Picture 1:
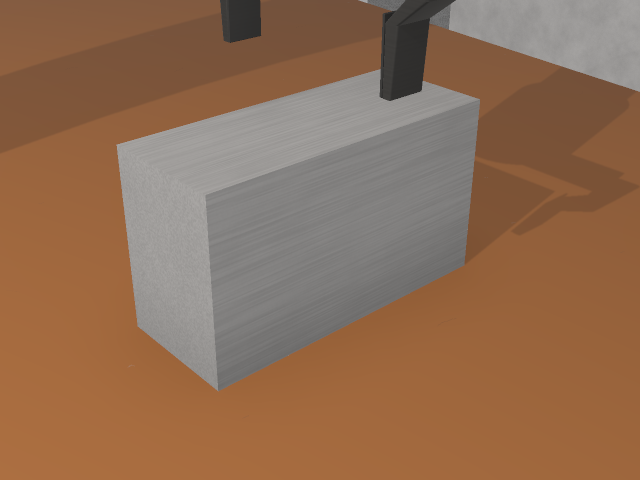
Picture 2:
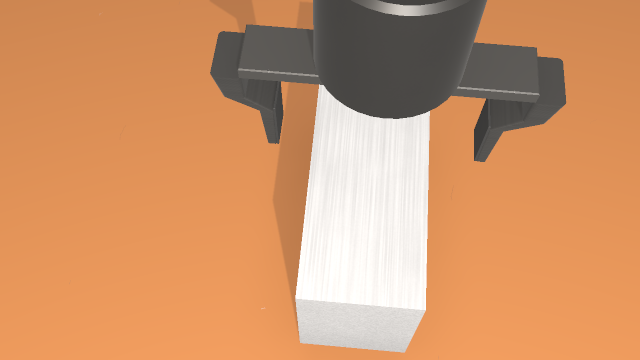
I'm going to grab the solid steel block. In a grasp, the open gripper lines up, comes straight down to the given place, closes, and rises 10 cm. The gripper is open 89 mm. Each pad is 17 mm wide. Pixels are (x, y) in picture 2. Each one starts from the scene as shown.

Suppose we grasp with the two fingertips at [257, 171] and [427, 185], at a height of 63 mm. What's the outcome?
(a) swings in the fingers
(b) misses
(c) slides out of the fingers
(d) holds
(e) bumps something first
c

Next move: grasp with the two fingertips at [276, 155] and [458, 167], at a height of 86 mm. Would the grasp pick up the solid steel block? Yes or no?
No
